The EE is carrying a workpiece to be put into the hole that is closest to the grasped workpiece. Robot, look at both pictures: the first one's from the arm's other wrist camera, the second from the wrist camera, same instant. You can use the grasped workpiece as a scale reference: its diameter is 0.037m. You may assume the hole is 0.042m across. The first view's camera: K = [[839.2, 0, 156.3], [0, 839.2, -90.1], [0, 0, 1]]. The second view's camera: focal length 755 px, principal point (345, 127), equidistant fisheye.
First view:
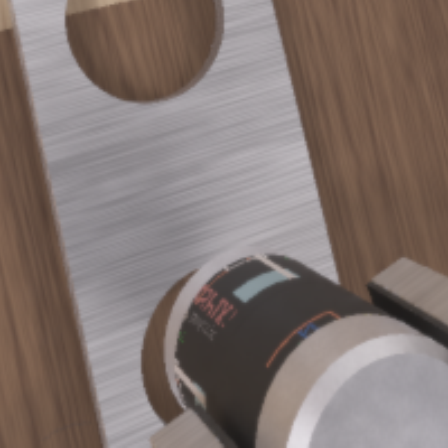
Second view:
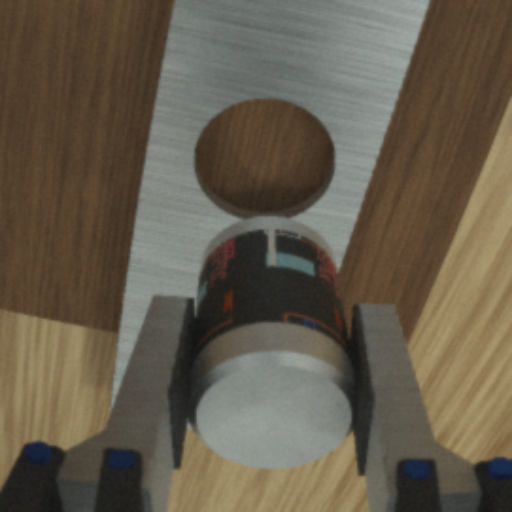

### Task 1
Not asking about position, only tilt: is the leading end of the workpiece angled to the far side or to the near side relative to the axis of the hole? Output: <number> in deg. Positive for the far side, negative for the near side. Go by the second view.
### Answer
2
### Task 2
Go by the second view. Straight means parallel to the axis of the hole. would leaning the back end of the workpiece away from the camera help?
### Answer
yes
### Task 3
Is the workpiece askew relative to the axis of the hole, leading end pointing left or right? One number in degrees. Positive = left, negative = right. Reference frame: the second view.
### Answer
0
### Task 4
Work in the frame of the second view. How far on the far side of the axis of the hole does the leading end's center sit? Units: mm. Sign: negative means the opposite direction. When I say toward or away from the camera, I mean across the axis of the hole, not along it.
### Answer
15.9
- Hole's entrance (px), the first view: (223, 352)
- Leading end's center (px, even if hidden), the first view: (244, 335)
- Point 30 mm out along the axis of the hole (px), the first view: (277, 402)
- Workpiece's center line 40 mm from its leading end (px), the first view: (345, 423)
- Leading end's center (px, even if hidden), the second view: (268, 270)
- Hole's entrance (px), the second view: (264, 163)
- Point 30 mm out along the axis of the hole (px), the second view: (266, 220)
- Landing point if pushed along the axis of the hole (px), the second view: (266, 208)
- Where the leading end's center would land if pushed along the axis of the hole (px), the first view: (194, 294)
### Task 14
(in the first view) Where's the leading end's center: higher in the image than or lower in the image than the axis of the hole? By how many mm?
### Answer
Higher, 14.1 mm
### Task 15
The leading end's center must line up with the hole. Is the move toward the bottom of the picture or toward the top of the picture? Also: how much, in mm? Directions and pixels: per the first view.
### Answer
Down, 14.1 mm
